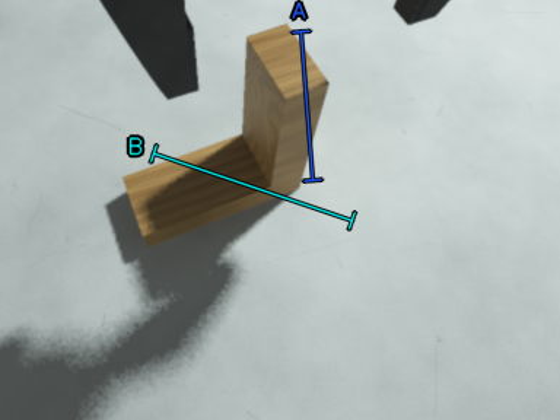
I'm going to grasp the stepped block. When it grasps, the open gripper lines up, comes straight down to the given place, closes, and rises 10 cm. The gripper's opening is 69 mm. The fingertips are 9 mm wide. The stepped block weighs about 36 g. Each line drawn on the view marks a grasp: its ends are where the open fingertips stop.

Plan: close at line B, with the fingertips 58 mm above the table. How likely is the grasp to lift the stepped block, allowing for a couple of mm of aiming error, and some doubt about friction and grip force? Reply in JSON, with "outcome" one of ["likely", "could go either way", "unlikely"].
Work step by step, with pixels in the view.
Open fingertips: (153, 153) and (351, 220)
Way in: clear.
Between the pads: nothing. They close 21 mm to the side of it.
Answer: {"outcome": "unlikely"}
